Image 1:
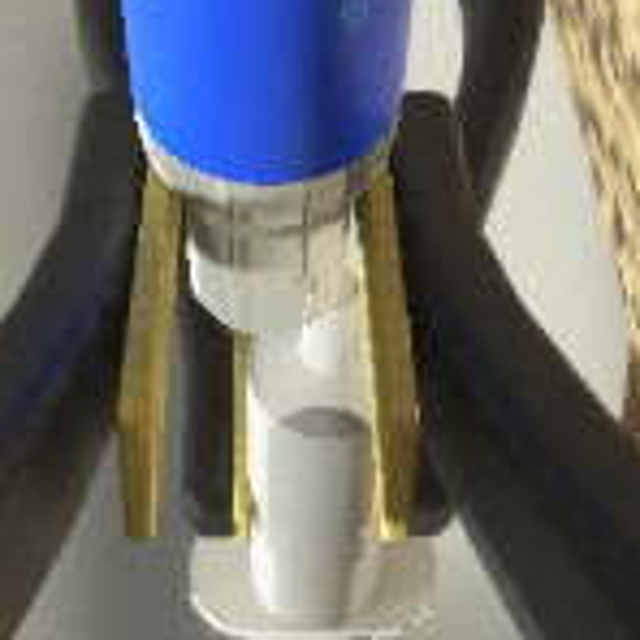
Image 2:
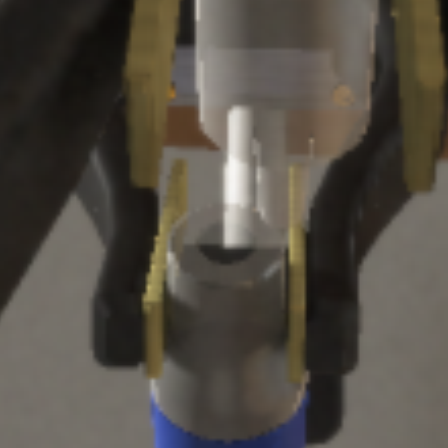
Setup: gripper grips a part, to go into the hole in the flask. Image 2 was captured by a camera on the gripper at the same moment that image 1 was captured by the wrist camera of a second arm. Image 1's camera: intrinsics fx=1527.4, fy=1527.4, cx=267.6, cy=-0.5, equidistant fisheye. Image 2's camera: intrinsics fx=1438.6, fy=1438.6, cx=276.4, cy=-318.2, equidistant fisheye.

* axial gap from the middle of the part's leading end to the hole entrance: 9.8 mm
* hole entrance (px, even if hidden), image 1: (268, 270)
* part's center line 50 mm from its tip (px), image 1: (319, 505)
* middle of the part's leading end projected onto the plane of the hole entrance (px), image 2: (280, 273)
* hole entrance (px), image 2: (226, 242)
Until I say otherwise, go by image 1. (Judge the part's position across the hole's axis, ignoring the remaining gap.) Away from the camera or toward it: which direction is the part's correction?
Toward the camera.
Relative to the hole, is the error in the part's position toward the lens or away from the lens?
Away from the lens
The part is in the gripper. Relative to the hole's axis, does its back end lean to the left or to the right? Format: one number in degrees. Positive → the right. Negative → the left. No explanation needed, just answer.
0
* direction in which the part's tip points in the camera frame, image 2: [-0.01, 0.89, 0.45]
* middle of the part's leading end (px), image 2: (282, 211)
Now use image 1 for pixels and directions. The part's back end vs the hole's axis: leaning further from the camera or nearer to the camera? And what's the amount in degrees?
further, 1 degree
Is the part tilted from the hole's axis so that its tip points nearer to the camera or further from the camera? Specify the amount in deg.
nearer, 1 degree
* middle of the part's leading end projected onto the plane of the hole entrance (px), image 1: (339, 226)
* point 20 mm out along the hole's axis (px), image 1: (268, 385)
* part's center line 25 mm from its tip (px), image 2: (286, 23)
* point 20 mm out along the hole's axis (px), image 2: (224, 108)
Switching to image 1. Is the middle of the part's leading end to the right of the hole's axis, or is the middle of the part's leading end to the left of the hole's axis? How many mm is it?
right, 5.7 mm
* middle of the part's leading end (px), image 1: (334, 288)
